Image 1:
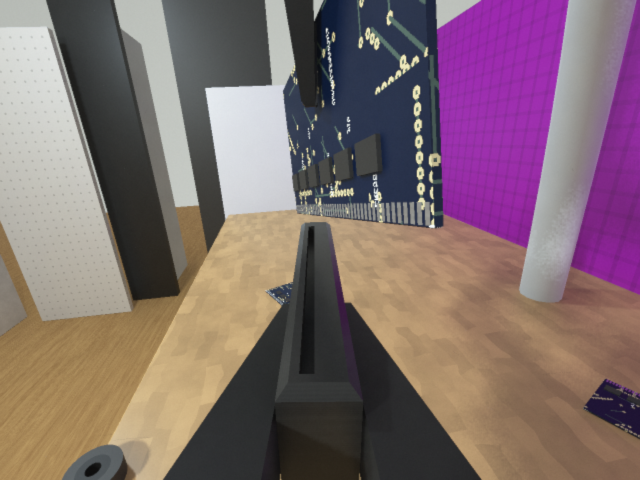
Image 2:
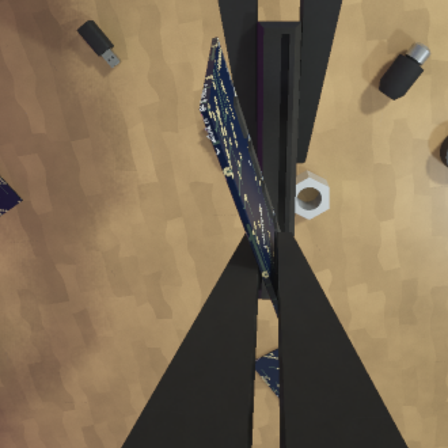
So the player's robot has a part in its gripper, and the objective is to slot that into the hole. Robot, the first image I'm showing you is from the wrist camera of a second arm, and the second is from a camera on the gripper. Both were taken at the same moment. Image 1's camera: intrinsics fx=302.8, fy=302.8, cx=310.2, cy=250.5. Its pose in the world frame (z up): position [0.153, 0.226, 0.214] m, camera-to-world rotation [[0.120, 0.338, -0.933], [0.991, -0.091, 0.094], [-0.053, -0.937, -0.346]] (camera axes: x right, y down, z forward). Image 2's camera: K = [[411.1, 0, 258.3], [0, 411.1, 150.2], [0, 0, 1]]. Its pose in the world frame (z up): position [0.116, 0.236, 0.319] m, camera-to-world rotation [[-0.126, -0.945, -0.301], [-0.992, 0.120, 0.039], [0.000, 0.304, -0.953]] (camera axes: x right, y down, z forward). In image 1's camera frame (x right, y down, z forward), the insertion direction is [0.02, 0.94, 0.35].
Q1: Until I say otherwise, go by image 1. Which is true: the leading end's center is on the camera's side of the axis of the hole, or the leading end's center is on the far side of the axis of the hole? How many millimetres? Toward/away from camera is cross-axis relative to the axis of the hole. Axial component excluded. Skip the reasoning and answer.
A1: camera's side, 3.1 mm
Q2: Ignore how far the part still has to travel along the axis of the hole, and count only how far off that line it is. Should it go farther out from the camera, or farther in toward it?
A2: Farther out from the camera, 3.1 mm.
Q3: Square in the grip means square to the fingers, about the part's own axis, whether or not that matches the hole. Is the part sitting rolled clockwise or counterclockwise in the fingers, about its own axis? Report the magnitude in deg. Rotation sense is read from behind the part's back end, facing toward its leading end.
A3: counterclockwise, 15.5°
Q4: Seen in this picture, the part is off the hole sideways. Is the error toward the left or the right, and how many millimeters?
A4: Toward the right, 7.5 mm
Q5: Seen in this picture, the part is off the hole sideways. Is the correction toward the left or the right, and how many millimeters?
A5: Toward the left, 7.5 mm
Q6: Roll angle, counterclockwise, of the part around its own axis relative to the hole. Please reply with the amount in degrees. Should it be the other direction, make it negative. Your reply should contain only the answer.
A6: 15.9
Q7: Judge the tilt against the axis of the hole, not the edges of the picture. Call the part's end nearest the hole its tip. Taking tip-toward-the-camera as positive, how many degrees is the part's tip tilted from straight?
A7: 10.1 degrees
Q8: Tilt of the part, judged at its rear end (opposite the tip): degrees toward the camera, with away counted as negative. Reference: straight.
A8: -10.1°
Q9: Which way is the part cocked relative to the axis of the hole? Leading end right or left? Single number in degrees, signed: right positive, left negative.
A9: 5.3
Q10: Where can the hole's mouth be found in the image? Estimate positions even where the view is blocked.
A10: (310, 266)
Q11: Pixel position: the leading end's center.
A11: (333, 217)
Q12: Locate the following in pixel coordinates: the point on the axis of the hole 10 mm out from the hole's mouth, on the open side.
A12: (309, 237)
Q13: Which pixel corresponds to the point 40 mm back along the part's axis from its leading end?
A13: (319, 74)
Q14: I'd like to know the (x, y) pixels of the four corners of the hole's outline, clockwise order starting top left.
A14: (308, 227), (314, 226), (314, 368), (299, 368)
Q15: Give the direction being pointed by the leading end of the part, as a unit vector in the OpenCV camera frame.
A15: [0.11, 0.98, 0.17]
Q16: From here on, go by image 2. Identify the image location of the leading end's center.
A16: (261, 179)
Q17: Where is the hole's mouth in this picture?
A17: (282, 170)
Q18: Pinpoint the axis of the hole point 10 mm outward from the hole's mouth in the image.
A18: (283, 180)
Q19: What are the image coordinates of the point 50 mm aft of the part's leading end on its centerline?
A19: (275, 297)
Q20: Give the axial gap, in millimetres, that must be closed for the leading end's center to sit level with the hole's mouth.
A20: 17.4 mm
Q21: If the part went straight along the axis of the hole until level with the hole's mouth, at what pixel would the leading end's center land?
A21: (262, 162)
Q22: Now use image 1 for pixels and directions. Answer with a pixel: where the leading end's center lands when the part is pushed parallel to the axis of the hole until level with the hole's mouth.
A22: (333, 269)
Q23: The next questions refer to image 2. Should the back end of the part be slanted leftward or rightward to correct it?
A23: It should be slanted leftward.
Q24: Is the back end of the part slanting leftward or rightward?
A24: It slants rightward.
